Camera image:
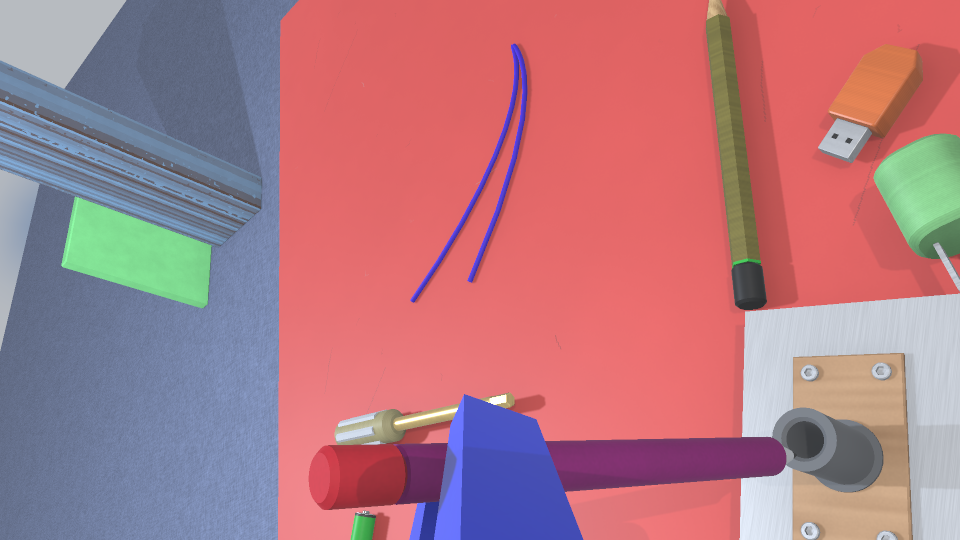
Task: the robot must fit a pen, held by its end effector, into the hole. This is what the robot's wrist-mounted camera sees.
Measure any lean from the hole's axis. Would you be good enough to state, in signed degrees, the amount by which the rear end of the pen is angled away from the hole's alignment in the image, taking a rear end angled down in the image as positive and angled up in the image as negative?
+12.0°
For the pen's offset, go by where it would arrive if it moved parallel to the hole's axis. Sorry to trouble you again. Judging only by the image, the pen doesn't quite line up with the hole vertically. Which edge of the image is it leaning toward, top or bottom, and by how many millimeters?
Bottom, 4.5 mm
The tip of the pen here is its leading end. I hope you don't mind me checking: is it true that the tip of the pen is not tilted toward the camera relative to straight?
No
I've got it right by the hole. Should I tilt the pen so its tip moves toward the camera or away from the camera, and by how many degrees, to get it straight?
Tip away from the camera, 4.9°
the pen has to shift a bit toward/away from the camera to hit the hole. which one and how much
away, 5.0 mm
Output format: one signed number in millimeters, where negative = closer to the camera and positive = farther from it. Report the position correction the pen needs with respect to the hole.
5.0
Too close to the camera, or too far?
Too close.
